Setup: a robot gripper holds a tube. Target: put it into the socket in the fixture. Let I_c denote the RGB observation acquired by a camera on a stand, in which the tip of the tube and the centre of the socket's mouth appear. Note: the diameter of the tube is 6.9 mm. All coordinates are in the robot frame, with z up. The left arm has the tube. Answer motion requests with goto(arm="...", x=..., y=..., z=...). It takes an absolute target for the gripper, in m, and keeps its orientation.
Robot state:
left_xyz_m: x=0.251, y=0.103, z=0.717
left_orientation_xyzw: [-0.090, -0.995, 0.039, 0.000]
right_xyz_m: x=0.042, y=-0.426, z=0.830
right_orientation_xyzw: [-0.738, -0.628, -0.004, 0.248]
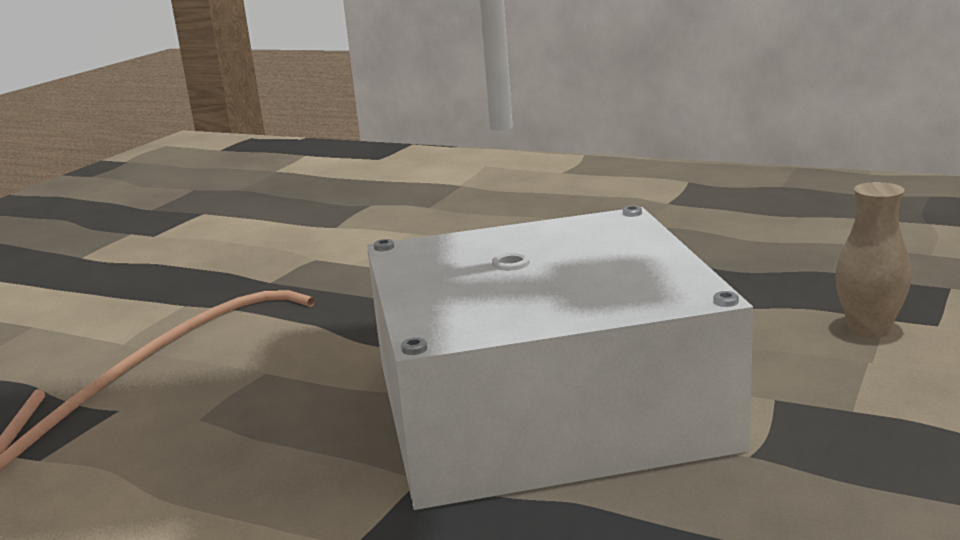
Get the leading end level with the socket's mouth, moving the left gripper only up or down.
goto(arm="left", x=0.251, y=0.103, z=0.675)
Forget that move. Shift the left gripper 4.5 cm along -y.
goto(arm="left", x=0.251, y=0.058, z=0.717)
